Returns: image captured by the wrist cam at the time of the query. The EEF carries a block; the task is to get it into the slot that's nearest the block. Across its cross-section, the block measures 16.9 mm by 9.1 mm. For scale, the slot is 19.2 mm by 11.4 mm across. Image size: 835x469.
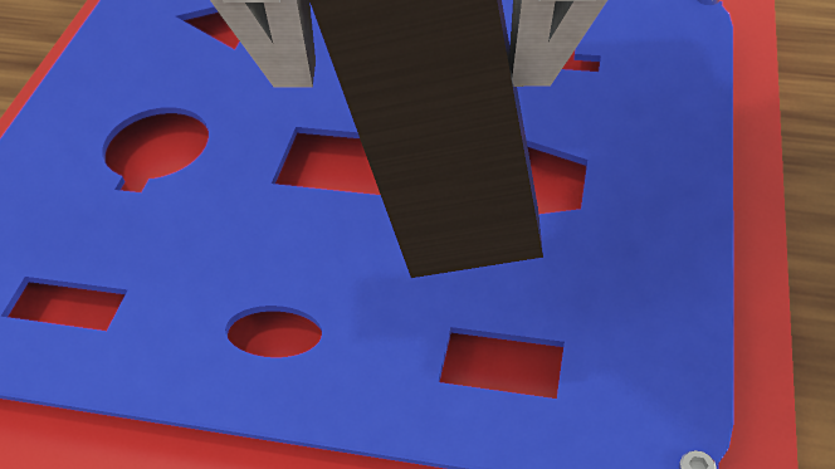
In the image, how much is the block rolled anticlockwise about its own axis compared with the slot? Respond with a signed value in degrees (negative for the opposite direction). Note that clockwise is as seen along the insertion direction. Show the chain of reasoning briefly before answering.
Across its tip, its midline runs from (416, 254) to (537, 235)
Matched to the slot, that would run from (417, 246) to (537, 243)
So it's rolled about 11° anticlockwise
So: +11
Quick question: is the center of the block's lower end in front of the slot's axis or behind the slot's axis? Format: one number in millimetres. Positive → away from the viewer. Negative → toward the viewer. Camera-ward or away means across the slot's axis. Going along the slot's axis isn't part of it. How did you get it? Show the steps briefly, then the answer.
Tip at (475, 245), slot at (501, 361)
Gap along the axis ≈ 32.6 mm
Pushed straight in, it lands at (477, 383)
Its miss has a component of 21.8 px toward the viewer
Scale that way ≈ 5.09 px/mm
Offset = 21.8 / 5.09 = 4.3 mm
So: -4.3
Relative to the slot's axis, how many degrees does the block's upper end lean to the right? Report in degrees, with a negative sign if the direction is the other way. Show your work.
Tip at (475, 245)
30 mm back along its center line: (421, 38)
If it were straight, that would be at (474, 40)
The difference has a component of 53.5 px to the left
At about 9.87 px/mm, that's 53.5 / 9.87 = 5.4 mm
Its upper end leans asin(5.4 / 30) = 10° that way, so its tip points to the right
So: -10
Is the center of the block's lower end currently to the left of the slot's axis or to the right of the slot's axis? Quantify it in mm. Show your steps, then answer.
Tip at (475, 245), slot at (501, 361)
Gap along the axis ≈ 32.6 mm
Pushed straight in, it lands at (477, 383)
Its miss has a component of 24.4 px to the left
Scale that way ≈ 6.16 px/mm
Offset = 24.4 / 6.16 = 4.0 mm
So: left, 4.0 mm
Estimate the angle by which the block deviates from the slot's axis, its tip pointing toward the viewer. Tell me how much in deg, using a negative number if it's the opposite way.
+2
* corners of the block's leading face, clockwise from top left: (416, 233), (535, 213), (539, 257), (415, 277)
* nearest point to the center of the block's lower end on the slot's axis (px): (506, 221)
